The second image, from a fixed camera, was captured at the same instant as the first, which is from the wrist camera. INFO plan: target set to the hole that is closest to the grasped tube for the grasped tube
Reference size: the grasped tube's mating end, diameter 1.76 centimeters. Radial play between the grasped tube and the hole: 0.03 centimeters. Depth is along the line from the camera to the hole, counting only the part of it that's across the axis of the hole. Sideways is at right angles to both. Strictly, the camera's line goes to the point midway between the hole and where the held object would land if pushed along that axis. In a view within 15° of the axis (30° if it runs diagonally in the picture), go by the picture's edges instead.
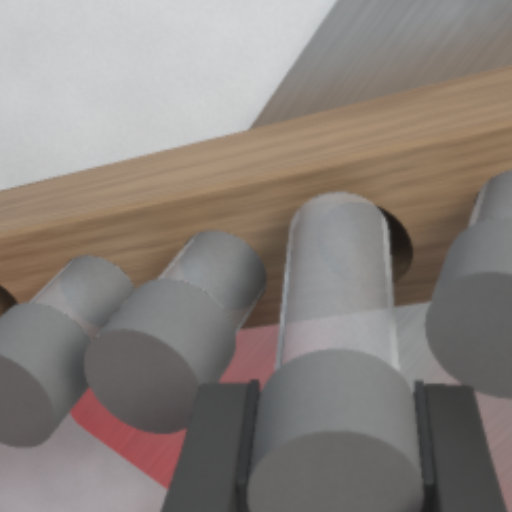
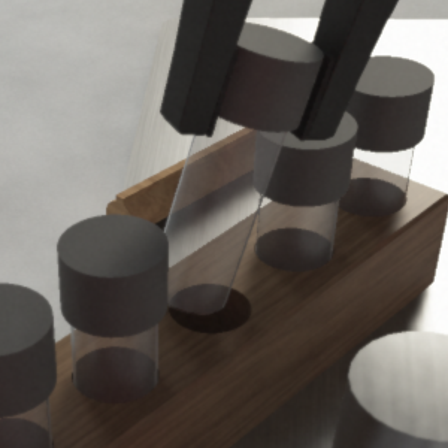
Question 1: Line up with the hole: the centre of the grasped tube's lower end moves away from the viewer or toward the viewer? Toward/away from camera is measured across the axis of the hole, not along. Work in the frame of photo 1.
Away
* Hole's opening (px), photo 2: (209, 307)
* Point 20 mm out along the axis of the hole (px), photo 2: (213, 232)
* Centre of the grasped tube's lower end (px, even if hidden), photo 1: (339, 231)
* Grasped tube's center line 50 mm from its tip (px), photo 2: (257, 81)
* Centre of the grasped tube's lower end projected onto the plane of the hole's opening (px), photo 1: (342, 224)
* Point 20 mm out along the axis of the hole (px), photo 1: (330, 312)
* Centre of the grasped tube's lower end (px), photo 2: (186, 295)
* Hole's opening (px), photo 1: (364, 245)
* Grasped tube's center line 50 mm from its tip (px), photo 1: (336, 445)
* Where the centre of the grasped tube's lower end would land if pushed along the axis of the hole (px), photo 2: (185, 303)
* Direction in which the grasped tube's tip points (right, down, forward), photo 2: [-0.20, 0.81, 0.55]
